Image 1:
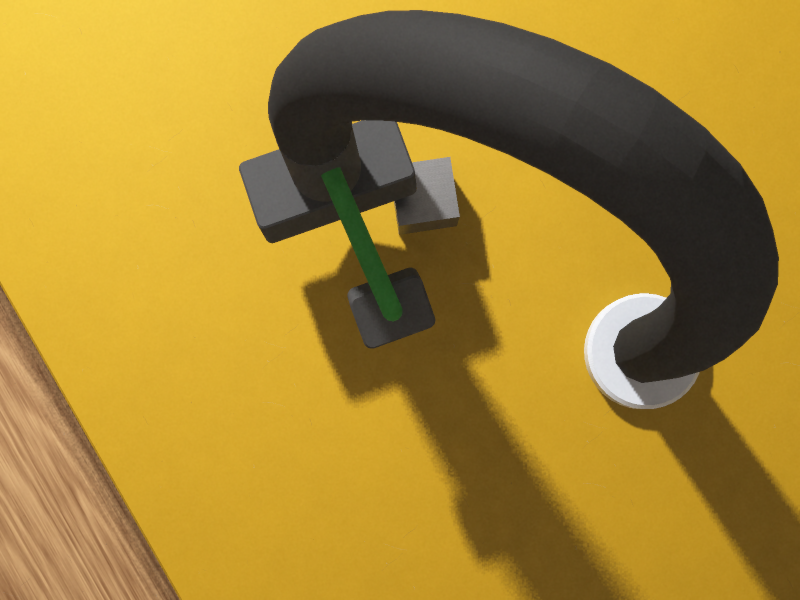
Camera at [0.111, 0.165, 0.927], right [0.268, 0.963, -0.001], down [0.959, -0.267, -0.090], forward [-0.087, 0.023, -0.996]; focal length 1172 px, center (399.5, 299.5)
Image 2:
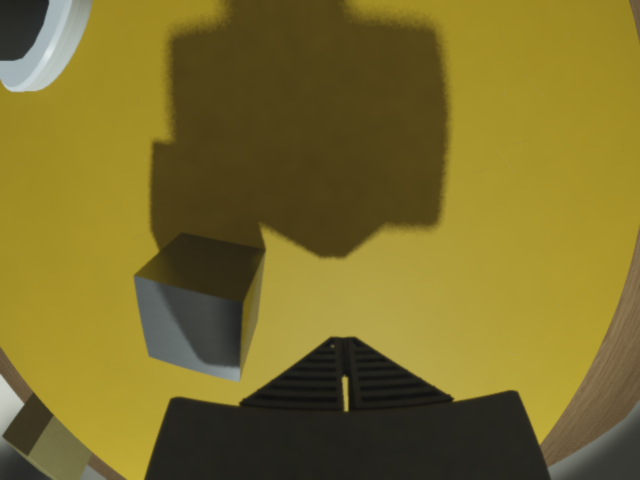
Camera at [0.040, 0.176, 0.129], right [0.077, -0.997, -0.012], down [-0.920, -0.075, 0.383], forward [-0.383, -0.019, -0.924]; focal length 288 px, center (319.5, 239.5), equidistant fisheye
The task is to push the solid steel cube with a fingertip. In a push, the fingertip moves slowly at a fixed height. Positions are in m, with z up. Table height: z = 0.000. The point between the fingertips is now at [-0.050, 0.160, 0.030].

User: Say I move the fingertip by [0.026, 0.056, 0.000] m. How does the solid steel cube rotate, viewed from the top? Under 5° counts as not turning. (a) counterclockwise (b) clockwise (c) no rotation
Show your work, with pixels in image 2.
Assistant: The push goes from [342, 340] to [216, 281].
In image 2, it goes mostly left.
The center of mass is at [205, 303]. Projected to the push's height, it's at [201, 311].
The push's line passes above the center of mass.
Pushing left, above the center of mass, turns it counterclockwise.
Answer: a
